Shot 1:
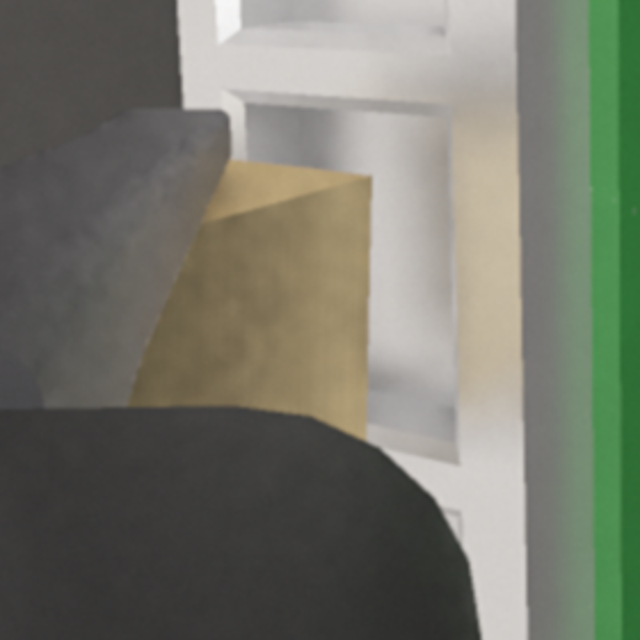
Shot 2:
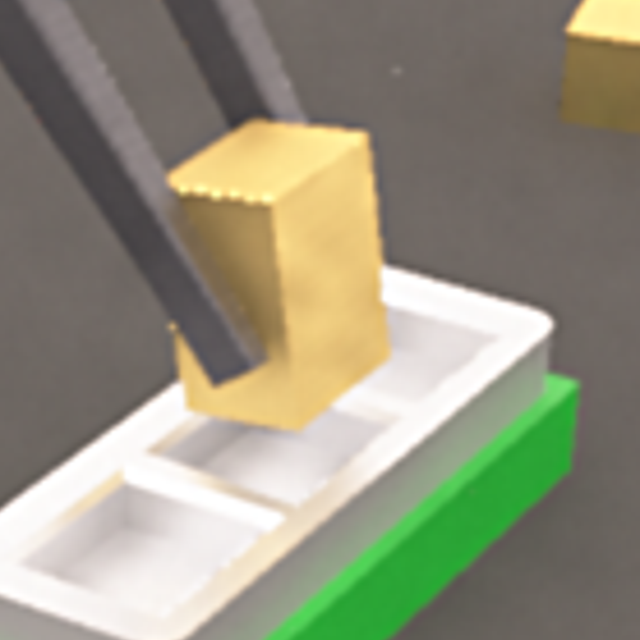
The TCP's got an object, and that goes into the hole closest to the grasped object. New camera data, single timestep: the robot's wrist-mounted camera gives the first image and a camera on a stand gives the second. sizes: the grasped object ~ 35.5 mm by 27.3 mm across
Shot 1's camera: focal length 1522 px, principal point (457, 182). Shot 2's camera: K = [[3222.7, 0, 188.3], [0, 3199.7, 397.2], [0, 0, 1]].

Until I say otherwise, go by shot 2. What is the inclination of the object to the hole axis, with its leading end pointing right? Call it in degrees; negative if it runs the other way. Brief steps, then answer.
Leading end at (289, 385)
30 mm back along its center line: (272, 250)
If it were straight, that would be at (297, 252)
The difference has a component of 24.3 px left
At about 5.04 px/mm, that's 24.3 / 5.04 = 4.8 mm
Its tail end leans asin(4.8 / 30) = 9° that way, so its leading end points right
So: +9
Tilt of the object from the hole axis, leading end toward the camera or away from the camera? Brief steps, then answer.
Leading end at (289, 385)
30 mm back along its center line: (272, 250)
If it were straight, that would be at (297, 252)
The difference has a component of 2.6 px away from the camera
At about 2.16 px/mm, that's 2.6 / 2.16 = 1.2 mm
Its tail end leans asin(1.2 / 30) = 2° that way, so its leading end points toward the camera
So: toward
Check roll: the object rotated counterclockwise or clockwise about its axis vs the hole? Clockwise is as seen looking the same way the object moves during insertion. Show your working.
Across its leading end, its midline runs from (233, 375) to (346, 395)
Matched to the hole, that would run from (231, 376) to (348, 393)
So it's rolled about 2° clockwise
So: clockwise
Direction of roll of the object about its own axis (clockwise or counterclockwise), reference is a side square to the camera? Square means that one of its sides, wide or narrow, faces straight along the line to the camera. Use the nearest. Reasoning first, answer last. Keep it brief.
Across its leading end, its midline runs from (233, 375) to (346, 395)
Square to the camera, that would run from (222, 393) to (356, 377)
So it's rolled about 35° clockwise
So: clockwise
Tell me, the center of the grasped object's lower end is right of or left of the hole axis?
right
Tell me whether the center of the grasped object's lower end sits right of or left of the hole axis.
right
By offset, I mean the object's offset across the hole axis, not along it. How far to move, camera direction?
1.2 mm toward the camera.
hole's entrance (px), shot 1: (337, 271)
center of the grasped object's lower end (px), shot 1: (271, 307)
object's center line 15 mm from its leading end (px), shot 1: (200, 335)
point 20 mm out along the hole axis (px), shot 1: (228, 308)
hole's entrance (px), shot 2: (274, 434)
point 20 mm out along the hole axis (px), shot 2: (279, 347)
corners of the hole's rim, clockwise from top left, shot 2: (153, 451), (255, 374), (392, 417), (294, 498)
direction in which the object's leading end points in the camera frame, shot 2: [0.12, 0.90, 0.42]
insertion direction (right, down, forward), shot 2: [-0.04, 0.88, 0.47]
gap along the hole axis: 10.9 mm
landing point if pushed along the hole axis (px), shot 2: (286, 432)
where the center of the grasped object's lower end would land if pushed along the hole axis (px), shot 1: (328, 287)
